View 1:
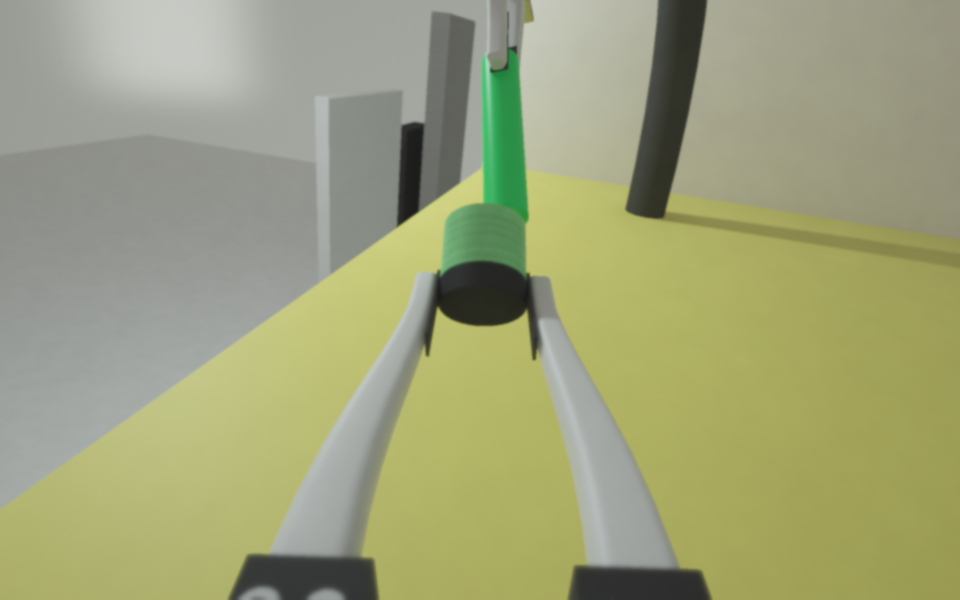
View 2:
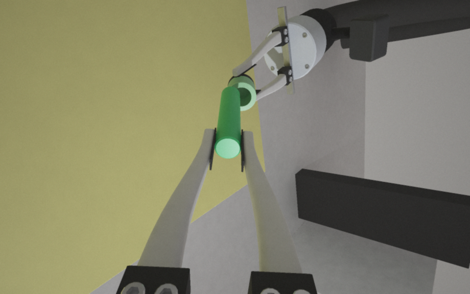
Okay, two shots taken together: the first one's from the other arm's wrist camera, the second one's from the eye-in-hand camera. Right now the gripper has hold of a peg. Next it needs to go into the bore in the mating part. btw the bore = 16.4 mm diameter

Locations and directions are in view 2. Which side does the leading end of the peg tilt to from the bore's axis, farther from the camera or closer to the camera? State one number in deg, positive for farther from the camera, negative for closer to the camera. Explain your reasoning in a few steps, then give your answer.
If it were straight, the peg would be seen about 20° from end-on
It's seen about 22° from end-on
Its back end leans 22 - 20 = 2° farther from the camera, so its leading end points closer to the camera
So: -2

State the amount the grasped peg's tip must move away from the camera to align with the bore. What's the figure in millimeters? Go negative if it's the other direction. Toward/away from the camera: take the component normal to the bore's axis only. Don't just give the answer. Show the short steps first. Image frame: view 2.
View 2: leading end at (230, 95), bore at (241, 97)
View 1: leading end at (506, 220), bore at (484, 228)
Let g be the gap along the axis, d the offset away from view 2's camera, and s the offset to the right in view 2
s ≈ -8.6 mm
In view 2 it looks -2.0 mm out along the axis: 0.35 g + 0.94 d + 0.05 s = -2.0
In view 1 it looks 2.6 mm out along the axis: 0.81 g - 0.13 d + 0.57 s = 2.6
Solving: g = 8.5 mm, d = -4.8 mm
So: 4.8

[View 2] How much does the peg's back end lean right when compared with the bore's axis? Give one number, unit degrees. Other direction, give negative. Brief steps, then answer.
Leading end at (230, 95)
50 mm back along its center line: (229, 126)
If it were straight, that would be at (228, 123)
The difference has a component of 0.1 px right
At about 1.63 px/mm, that's 0.1 / 1.63 = 0.1 mm
Its back end leans asin(0.1 / 50) = 0° that way
So: 0
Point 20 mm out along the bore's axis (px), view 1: (486, 176)
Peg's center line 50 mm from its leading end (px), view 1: (501, 108)
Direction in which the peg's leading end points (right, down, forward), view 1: [0.01, 0.88, -0.48]
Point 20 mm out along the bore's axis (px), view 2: (241, 106)
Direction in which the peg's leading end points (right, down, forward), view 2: [0.01, -0.55, 0.83]
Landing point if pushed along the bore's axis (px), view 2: (230, 91)
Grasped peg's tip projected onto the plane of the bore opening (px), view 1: (506, 243)

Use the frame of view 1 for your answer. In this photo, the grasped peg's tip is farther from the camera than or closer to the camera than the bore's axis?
Farther

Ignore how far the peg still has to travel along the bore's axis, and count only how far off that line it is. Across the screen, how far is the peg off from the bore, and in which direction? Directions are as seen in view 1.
6.4 mm to the right

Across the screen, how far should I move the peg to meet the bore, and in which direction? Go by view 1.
6.4 mm to the left
